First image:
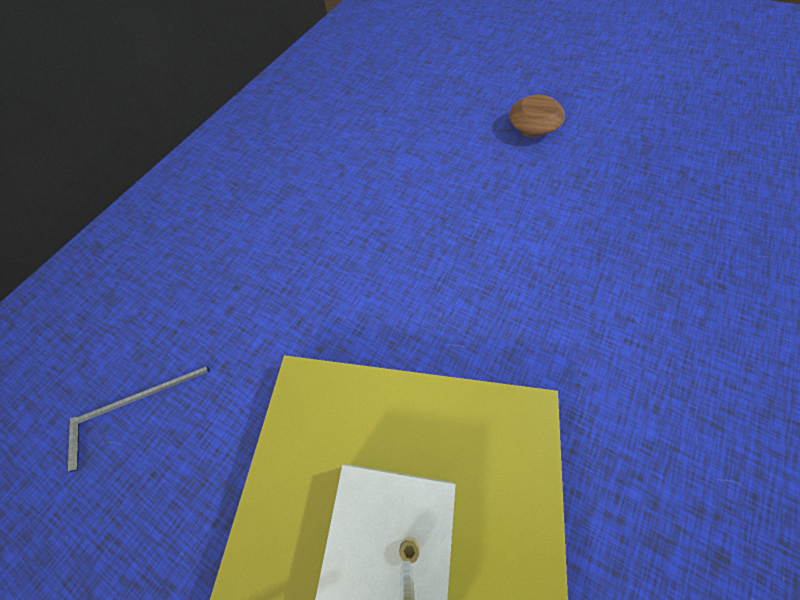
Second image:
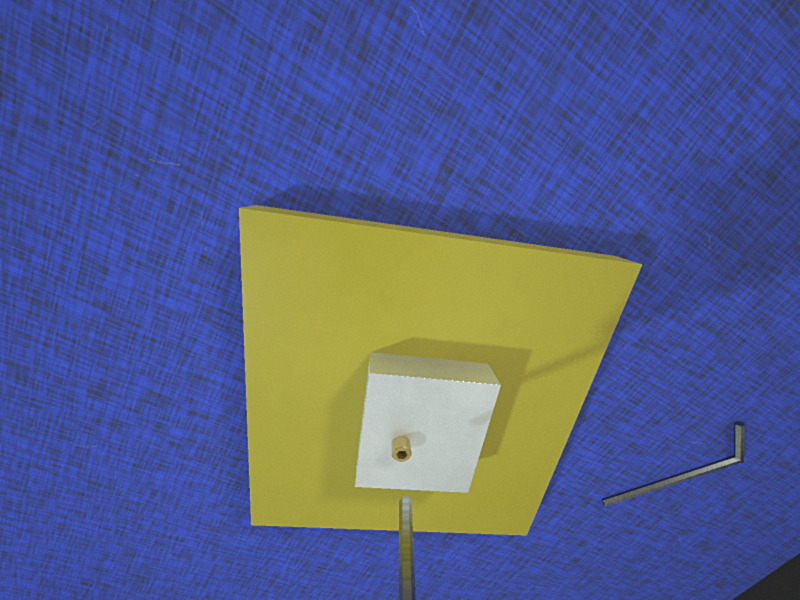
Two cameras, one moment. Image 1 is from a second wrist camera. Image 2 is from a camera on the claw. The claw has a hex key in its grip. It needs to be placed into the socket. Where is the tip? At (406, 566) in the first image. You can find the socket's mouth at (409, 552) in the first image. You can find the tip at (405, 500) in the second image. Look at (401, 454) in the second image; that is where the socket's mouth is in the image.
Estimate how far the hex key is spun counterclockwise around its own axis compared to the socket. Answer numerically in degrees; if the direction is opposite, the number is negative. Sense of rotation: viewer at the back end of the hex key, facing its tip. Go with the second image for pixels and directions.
9

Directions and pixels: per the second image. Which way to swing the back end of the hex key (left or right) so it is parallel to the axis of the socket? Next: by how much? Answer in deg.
Right, 3°

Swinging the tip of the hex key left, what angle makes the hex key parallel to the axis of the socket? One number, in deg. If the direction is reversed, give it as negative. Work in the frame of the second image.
3

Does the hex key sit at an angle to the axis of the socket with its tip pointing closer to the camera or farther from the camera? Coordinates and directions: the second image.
Farther

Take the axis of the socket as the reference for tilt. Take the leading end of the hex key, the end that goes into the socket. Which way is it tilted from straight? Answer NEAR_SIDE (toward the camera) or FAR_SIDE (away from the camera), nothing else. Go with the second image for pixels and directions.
FAR_SIDE

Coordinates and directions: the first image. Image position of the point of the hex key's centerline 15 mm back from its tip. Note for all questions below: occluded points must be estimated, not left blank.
(407, 590)

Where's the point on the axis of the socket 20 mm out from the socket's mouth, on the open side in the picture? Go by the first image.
(406, 567)

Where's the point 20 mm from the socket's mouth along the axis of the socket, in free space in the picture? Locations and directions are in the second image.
(405, 500)

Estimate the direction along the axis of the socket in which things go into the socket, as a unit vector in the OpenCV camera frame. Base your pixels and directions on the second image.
[-0.06, -0.37, 0.93]

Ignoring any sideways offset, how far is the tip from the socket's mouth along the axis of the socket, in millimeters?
19.7 mm

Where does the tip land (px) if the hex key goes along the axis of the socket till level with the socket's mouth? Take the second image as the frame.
(401, 455)

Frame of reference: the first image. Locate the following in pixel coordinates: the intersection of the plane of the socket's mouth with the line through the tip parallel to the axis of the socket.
(409, 551)

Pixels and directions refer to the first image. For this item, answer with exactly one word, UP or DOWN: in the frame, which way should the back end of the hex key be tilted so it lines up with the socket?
UP

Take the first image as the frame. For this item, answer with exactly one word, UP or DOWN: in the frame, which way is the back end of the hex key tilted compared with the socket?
DOWN
